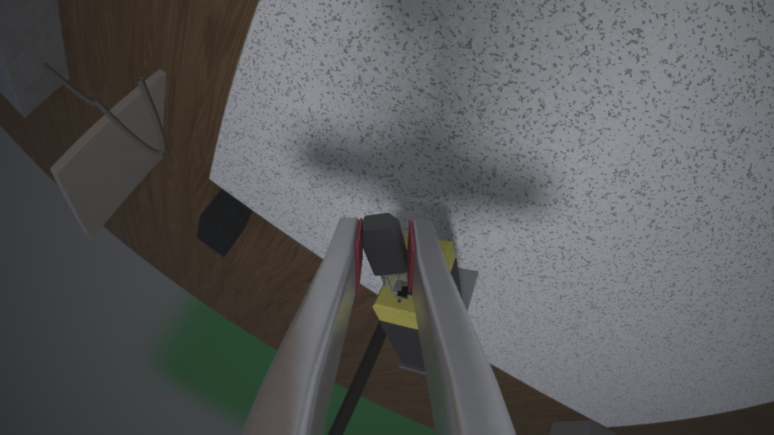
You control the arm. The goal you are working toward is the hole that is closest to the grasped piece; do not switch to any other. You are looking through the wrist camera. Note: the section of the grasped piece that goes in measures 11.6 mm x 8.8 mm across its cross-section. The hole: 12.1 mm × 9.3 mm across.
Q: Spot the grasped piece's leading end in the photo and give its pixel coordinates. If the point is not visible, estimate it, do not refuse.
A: [396, 281]

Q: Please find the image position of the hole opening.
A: [405, 287]

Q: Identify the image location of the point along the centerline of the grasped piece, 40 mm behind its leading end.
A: [379, 229]

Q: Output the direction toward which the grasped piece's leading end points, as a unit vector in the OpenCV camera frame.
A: [0.21, 0.67, 0.71]

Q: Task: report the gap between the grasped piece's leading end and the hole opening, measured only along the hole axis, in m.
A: 0.009 m

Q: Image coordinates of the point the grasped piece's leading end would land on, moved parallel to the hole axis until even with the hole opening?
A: [400, 290]

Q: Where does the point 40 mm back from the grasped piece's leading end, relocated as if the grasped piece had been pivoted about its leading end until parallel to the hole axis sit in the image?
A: [376, 229]

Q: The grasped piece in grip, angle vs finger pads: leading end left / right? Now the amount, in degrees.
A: Right, 13 degrees

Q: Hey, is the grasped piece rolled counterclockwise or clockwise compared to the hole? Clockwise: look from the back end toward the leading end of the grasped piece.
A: Counterclockwise

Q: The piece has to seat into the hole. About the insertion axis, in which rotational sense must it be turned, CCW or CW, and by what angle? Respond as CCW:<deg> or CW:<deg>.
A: CW:20

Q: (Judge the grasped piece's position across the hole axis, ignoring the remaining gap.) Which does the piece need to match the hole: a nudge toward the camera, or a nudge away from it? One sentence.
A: It needs a nudge away from the camera.

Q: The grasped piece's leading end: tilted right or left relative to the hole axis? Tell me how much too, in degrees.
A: Left, 1 degree

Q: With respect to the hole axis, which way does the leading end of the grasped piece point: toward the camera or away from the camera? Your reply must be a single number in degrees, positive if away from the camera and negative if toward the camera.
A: 1

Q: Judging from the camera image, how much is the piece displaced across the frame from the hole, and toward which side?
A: 3 mm toward the left

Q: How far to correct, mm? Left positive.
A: -3 mm
